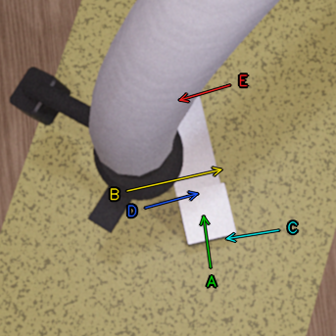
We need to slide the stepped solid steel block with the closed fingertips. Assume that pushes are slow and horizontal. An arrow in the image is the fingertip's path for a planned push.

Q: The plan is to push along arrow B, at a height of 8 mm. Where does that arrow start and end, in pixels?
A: From (127, 191) to (221, 169)

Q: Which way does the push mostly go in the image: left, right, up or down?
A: right

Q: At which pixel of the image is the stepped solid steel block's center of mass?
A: (199, 191)

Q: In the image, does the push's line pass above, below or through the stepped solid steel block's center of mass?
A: Above it

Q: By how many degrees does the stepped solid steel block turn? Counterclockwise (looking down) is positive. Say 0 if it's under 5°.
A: -50
